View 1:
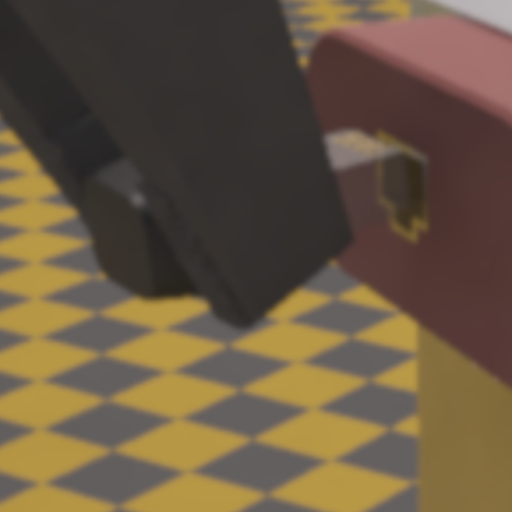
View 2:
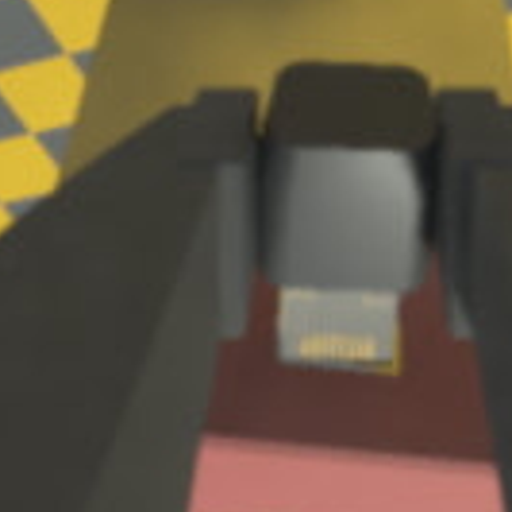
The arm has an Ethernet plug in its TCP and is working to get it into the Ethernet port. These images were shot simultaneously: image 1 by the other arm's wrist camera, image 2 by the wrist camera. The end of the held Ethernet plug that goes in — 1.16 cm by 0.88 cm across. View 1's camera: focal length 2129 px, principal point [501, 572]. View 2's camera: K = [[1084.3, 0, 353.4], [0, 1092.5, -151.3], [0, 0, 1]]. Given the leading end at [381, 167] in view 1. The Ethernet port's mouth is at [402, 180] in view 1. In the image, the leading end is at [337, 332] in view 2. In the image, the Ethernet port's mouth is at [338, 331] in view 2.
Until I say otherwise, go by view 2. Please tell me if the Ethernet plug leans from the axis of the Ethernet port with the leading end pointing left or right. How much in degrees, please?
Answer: right, 8°
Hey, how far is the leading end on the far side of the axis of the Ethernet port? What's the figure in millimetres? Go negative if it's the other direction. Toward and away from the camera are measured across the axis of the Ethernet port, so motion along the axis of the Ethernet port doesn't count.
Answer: -2
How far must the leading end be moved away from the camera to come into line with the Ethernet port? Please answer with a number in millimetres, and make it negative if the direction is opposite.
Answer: 2
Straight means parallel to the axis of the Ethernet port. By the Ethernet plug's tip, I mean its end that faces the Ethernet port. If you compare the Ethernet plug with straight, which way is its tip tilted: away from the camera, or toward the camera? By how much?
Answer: Toward the camera, 3 degrees
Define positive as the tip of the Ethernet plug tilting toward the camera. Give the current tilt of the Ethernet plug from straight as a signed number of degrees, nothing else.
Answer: 3
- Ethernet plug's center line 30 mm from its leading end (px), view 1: [145, 231]
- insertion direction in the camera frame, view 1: [0.89, -0.20, 0.41]
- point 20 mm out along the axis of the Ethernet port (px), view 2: [370, 220]
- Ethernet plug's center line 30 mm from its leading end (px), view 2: [351, 130]
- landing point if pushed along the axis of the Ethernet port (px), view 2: [333, 348]
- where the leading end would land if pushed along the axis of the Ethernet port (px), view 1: [404, 164]
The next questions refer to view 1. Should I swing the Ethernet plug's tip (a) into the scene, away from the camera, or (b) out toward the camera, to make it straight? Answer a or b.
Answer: b
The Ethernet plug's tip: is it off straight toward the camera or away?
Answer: Away, by 5°.
